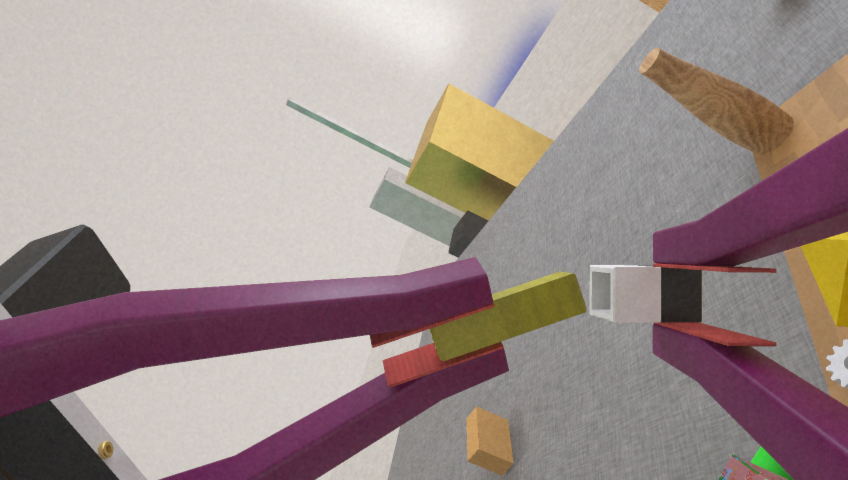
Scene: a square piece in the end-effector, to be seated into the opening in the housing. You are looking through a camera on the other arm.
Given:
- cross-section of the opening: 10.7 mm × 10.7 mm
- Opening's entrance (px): (600, 292)
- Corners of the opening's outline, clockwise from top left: (591, 271), (610, 273), (610, 314), (591, 309)
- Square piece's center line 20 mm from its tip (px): (501, 315)
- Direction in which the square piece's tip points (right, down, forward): [0.95, -0.31, 0.05]
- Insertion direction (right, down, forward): [1.00, 0.01, 0.10]
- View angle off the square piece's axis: 72°
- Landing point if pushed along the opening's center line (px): (609, 290)
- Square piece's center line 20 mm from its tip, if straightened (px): (498, 290)

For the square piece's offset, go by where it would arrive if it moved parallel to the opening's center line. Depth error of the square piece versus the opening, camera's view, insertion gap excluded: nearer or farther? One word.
nearer

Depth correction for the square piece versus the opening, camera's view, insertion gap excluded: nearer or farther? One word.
farther

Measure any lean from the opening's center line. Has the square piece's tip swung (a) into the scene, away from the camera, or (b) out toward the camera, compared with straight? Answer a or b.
b

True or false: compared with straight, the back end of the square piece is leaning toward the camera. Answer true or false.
false

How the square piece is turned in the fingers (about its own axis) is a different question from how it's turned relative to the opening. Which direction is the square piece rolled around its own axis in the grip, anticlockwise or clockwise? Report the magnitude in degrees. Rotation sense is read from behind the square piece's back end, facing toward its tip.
28° anticlockwise

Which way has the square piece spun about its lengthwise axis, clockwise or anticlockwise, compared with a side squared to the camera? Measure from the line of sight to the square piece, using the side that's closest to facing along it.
Clockwise

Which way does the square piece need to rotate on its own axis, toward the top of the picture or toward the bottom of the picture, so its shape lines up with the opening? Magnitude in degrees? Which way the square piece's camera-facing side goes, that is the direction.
1° down
